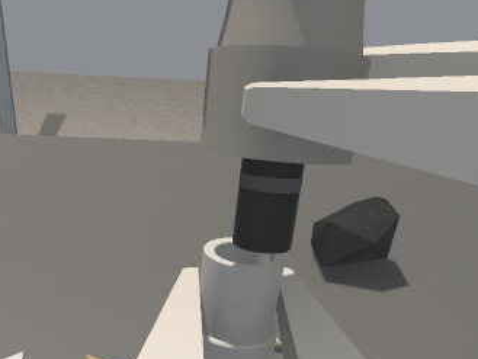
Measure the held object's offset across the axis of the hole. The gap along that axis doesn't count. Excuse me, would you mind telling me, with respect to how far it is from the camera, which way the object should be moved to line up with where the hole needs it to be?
Farther from the camera
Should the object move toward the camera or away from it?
away
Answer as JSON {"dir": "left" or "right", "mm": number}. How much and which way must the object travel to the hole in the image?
{"dir": "left", "mm": 3.5}
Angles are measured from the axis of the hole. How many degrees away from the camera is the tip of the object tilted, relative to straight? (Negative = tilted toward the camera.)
-7°
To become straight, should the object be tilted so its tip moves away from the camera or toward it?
It should be tilted so its tip moves away from the camera.
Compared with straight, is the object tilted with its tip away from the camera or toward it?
It's tilted with its tip toward the camera.
